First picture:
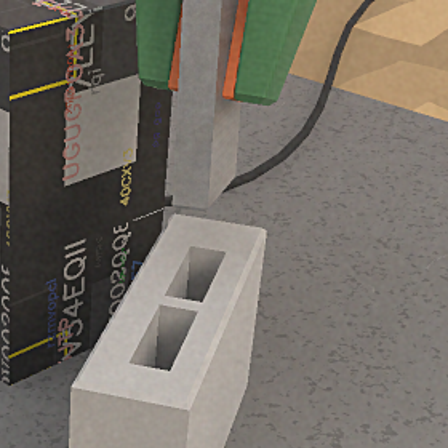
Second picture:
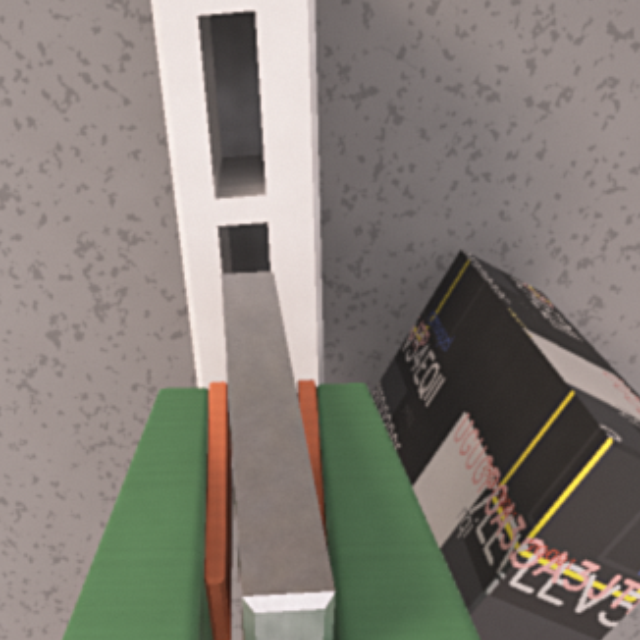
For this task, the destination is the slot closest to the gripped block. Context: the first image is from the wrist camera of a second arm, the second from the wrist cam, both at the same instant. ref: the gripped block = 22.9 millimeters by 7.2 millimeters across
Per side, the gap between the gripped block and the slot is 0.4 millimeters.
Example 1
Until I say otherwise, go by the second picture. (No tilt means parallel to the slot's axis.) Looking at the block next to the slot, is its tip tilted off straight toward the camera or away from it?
Its tip is tilted off toward the camera.
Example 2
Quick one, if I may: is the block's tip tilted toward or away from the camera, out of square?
Toward
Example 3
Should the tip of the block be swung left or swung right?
It should be swung right.
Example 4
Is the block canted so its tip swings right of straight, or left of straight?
Left
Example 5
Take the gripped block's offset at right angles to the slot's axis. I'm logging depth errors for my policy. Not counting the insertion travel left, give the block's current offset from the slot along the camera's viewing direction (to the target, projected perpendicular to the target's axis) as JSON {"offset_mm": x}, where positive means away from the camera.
{"offset_mm": 1.4}
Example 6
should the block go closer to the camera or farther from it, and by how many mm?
closer to the camera, 1.4 mm
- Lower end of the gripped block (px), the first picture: (204, 194)
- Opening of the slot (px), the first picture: (196, 273)
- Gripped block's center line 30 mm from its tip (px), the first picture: (214, 43)
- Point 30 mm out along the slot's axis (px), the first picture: (209, 137)
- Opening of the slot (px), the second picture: (248, 298)
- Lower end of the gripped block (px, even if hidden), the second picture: (249, 346)
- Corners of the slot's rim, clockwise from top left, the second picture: (217, 225), (268, 221), (276, 365), (230, 368)
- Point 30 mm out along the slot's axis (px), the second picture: (247, 371)
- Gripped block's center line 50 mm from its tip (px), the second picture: (276, 579)
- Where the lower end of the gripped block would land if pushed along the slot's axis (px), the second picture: (249, 307)
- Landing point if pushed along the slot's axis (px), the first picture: (197, 270)
